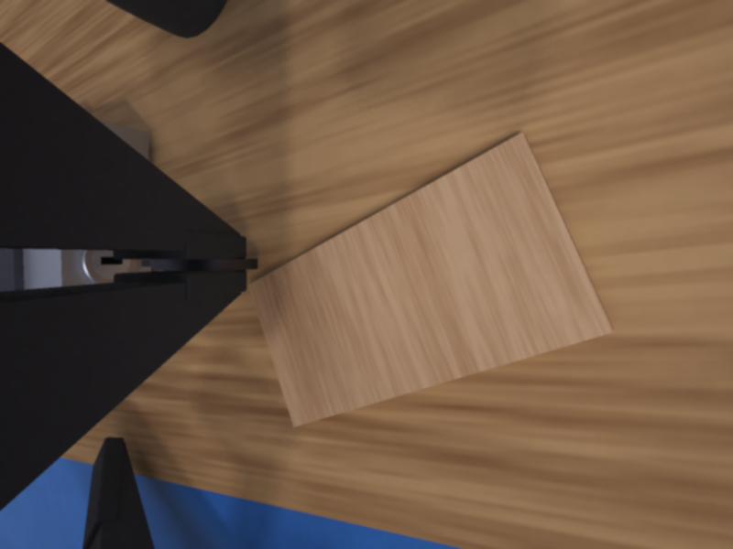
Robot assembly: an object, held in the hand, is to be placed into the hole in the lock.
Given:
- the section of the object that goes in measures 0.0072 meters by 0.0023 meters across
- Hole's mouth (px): [111, 260]
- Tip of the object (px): [144, 263]
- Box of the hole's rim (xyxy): [100, 256, 122, 264]
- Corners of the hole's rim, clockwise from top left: [100, 256], [122, 256], [122, 264], [100, 264]
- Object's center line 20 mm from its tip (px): [181, 263]
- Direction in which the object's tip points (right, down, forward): [-0.86, -0.02, 0.52]
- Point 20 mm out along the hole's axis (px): [145, 260]
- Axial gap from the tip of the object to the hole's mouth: 13.4 mm
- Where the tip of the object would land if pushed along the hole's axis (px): [122, 263]
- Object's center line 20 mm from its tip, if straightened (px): [181, 263]
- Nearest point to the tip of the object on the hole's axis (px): [133, 260]
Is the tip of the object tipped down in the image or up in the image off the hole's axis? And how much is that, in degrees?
0 degrees
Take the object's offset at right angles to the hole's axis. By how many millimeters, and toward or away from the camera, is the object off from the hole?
3.9 mm away from the camera.
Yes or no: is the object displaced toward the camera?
No
